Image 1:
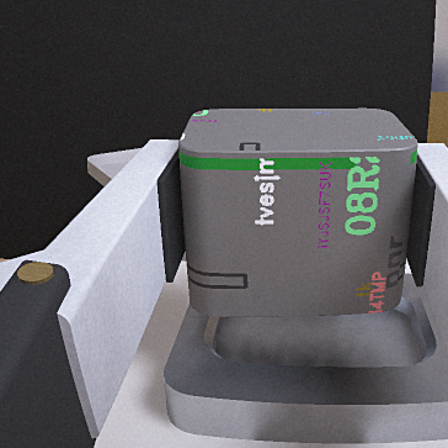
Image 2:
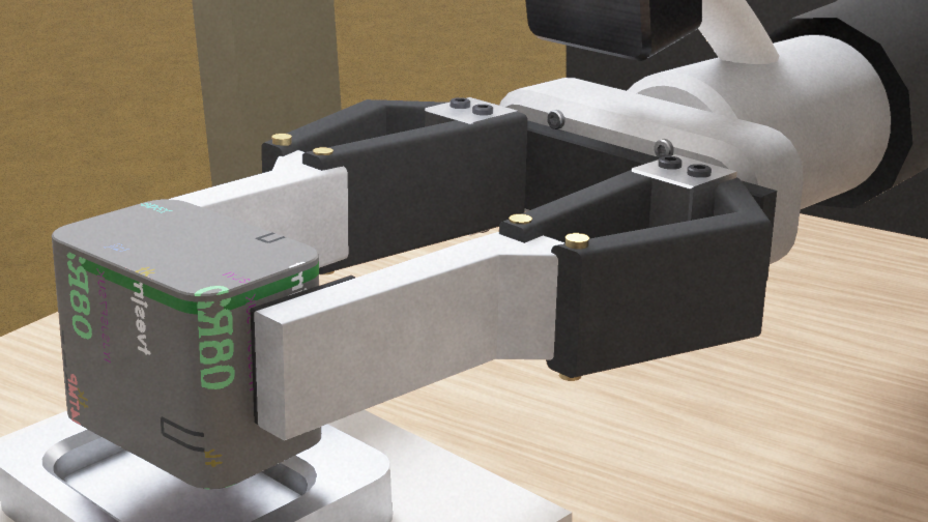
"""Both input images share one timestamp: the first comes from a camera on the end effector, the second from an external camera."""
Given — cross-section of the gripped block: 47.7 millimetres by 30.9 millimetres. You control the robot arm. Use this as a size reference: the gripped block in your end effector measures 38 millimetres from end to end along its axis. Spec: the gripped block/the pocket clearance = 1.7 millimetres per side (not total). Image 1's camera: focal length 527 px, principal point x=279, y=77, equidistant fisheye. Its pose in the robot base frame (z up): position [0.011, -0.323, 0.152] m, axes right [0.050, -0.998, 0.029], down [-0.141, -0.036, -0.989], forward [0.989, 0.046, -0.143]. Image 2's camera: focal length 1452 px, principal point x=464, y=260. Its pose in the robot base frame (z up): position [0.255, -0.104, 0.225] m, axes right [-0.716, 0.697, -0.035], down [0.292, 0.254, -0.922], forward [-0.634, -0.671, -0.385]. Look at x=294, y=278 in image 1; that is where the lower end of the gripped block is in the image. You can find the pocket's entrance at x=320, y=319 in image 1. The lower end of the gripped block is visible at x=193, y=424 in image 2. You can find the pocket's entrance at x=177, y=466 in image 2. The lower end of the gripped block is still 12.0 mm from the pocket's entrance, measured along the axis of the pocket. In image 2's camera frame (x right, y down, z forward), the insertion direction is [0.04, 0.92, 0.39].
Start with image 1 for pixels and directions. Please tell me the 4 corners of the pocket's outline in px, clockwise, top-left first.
x=227, y=280, x=409, y=285, x=434, y=359, x=206, y=353
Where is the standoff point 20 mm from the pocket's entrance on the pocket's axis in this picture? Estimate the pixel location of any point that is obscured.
x=325, y=249
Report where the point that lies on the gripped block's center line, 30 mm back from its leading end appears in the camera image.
x=296, y=162
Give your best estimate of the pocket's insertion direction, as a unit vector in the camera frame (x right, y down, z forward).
[-0.03, 0.99, 0.14]
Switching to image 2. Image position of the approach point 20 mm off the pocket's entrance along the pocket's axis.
x=165, y=378
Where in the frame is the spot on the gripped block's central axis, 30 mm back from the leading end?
x=185, y=283
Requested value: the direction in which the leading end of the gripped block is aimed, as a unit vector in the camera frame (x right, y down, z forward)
[-0.02, 0.93, 0.36]
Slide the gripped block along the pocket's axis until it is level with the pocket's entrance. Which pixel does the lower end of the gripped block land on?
x=199, y=477
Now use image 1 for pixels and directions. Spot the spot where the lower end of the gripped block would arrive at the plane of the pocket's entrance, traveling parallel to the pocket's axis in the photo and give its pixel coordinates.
x=292, y=319
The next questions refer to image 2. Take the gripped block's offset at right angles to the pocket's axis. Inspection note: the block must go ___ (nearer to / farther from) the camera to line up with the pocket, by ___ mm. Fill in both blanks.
Farther from, 6 mm
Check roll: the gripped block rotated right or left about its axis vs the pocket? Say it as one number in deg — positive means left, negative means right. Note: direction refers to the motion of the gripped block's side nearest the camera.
-5
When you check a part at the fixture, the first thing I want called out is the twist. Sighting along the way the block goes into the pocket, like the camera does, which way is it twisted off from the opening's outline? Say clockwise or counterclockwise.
counterclockwise
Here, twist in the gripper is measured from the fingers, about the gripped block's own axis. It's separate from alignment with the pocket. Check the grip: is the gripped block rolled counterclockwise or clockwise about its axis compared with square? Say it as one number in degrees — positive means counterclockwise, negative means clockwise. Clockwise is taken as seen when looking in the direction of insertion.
4
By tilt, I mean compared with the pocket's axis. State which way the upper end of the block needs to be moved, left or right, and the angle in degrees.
Left, 3 degrees
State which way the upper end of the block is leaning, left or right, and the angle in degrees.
Right, 3 degrees
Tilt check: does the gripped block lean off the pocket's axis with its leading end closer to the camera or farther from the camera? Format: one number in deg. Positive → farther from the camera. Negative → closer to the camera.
-1
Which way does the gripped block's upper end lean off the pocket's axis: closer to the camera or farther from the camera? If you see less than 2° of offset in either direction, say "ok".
ok
